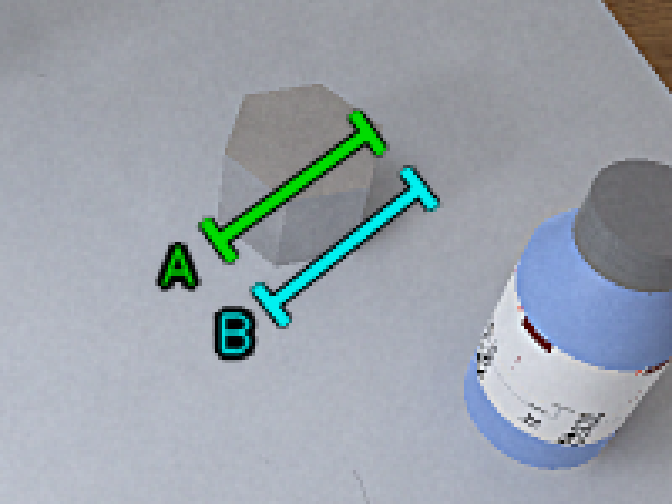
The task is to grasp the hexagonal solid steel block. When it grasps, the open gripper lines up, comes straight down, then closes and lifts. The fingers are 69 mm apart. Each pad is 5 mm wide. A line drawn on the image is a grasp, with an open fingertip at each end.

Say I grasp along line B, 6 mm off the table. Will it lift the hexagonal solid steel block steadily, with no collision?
No.
